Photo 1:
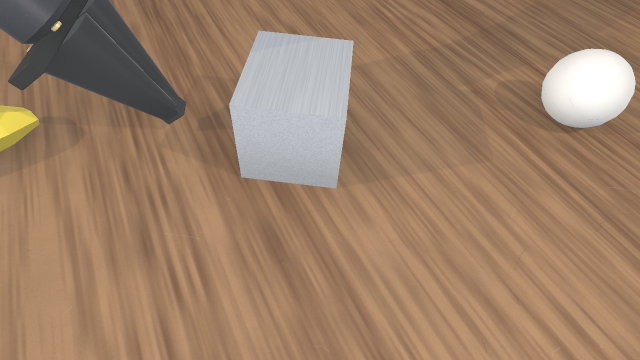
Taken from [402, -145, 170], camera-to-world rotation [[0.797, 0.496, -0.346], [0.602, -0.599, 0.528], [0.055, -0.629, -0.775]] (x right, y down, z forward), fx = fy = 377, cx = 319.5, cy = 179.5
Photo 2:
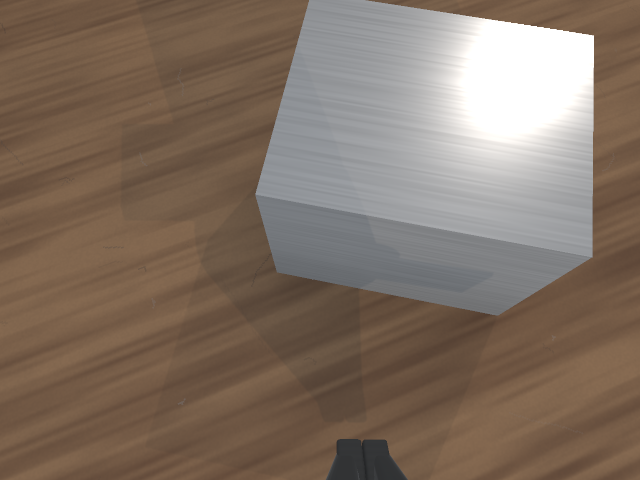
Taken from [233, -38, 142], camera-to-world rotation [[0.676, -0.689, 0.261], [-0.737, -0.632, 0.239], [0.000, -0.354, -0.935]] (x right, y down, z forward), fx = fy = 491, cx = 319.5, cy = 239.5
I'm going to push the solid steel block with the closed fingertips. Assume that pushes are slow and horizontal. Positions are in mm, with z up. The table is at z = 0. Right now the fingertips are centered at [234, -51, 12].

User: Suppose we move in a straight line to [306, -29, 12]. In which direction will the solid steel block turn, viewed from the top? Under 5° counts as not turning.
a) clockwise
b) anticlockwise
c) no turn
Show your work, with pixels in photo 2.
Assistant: The push goes from [361, 462] to [464, 206].
In photo 2, it goes mostly up.
The center of mass is at [413, 170]. Projected to the push's height, it's at [405, 194].
The push's line passes right of the center of mass.
Pushing up, right of the center of mass, turns it counterclockwise.
Answer: b

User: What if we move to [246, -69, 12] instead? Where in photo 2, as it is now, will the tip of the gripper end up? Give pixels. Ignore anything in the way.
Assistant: [452, 476]
